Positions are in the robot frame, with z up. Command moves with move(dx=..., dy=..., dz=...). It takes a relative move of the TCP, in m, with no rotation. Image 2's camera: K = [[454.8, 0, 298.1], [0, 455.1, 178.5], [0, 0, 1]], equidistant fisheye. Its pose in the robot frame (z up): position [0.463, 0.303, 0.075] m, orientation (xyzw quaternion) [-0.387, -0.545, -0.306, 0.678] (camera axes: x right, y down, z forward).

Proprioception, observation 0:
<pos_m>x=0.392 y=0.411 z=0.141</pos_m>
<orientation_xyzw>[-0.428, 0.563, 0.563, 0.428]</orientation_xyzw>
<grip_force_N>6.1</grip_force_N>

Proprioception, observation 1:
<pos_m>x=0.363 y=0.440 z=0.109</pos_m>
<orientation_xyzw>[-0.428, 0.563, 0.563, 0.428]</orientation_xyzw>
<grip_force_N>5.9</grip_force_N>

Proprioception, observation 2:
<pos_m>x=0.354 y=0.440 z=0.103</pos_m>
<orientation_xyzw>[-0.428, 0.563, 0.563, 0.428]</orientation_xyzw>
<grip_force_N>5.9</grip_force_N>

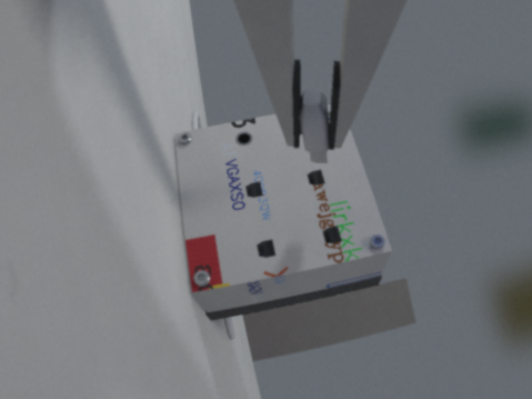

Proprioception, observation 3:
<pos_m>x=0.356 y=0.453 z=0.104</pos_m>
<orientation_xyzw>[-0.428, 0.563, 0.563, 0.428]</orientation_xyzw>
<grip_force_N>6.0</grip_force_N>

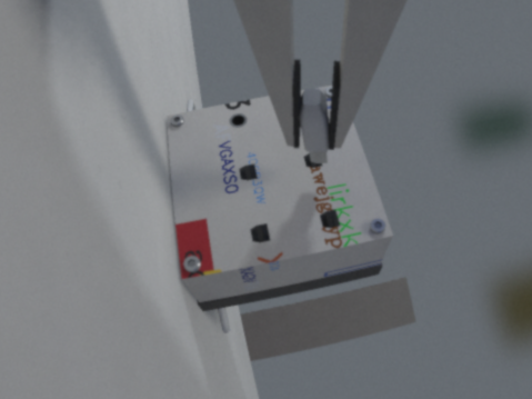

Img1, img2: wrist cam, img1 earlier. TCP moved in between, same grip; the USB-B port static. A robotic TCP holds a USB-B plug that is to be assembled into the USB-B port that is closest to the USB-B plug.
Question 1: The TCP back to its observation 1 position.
move(dx=0.007, dy=-0.013, dz=0.005)
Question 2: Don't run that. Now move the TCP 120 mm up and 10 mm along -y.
move(dx=0.000, dy=-0.010, dz=0.120)
